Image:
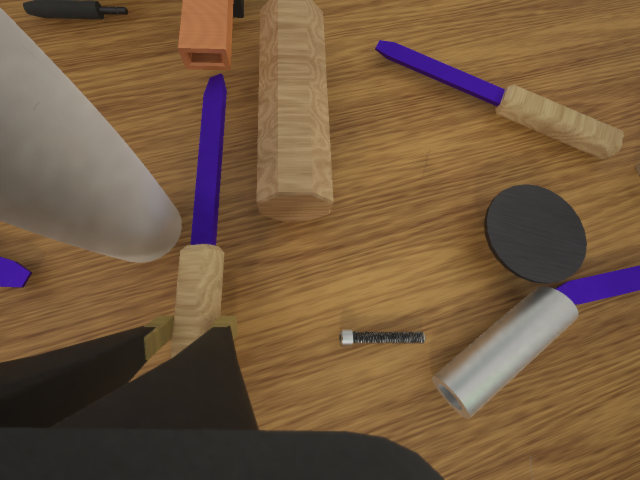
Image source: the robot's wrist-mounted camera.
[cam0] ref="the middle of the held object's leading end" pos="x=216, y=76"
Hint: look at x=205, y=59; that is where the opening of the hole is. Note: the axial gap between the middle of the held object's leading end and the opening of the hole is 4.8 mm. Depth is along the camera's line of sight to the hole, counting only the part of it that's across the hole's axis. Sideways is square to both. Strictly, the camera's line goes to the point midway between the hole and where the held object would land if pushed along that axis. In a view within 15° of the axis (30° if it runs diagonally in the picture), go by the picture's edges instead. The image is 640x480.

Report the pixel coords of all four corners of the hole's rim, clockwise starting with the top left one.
x=187, y=54, x=220, y=55, x=222, y=64, x=191, y=63
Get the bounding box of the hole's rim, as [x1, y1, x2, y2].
[187, 54, 222, 64]
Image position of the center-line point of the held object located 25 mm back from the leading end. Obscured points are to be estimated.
x=212, y=129
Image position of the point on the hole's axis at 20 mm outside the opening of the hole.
x=202, y=99
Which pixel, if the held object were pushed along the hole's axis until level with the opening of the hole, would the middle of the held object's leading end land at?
x=216, y=67
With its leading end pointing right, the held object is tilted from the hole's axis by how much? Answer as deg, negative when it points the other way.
1
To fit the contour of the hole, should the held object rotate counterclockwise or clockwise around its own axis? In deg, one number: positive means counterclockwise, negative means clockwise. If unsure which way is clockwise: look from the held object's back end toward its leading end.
-28
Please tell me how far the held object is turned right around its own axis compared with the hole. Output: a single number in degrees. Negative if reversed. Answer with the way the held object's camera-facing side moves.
-28
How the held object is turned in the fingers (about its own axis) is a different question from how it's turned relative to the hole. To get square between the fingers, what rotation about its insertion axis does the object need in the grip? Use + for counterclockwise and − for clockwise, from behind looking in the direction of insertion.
-23°
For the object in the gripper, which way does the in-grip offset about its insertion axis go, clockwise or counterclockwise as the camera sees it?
counterclockwise
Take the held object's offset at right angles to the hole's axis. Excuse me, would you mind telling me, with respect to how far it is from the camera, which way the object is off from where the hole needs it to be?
Too far from the camera
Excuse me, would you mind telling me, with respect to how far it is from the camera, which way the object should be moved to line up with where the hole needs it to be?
Nearer the camera
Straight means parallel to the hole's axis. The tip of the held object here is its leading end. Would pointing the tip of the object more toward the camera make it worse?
Yes
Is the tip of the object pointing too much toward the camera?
Yes
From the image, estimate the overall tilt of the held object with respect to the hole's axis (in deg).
6°
